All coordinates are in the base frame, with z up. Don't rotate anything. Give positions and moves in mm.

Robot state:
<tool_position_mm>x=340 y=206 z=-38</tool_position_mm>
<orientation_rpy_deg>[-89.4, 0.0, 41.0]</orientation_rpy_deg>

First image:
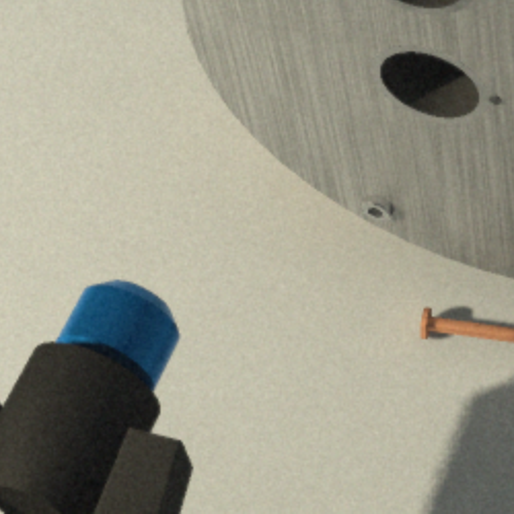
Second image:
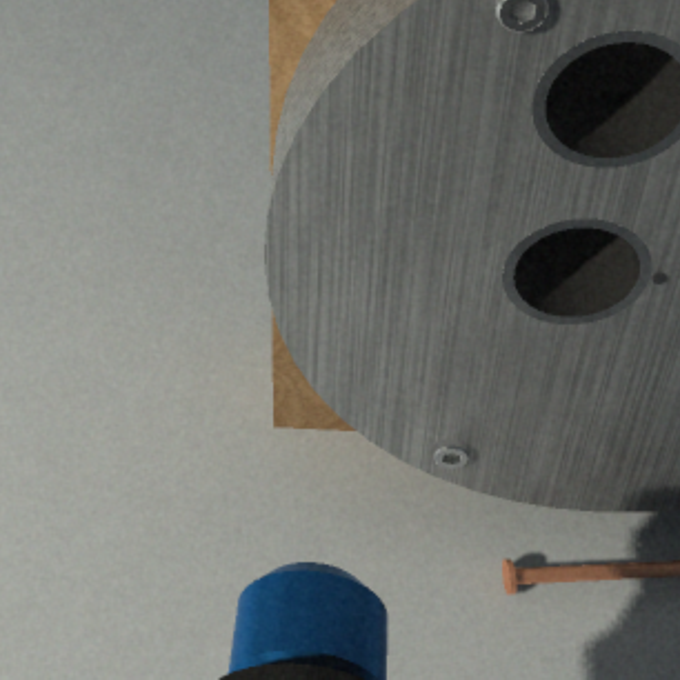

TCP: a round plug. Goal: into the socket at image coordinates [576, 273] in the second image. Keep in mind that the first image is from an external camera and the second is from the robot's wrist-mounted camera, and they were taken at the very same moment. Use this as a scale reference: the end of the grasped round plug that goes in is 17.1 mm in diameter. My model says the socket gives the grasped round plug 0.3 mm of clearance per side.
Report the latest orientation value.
[-89.4, 0.0, 41.0]
